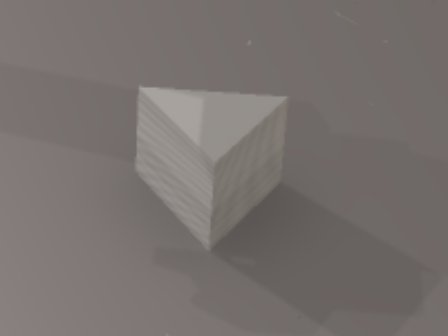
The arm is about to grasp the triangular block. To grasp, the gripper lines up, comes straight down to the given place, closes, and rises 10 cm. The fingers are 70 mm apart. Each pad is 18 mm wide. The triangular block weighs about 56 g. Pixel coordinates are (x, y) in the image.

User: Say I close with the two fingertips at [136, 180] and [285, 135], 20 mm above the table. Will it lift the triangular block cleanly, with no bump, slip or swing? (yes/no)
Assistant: yes
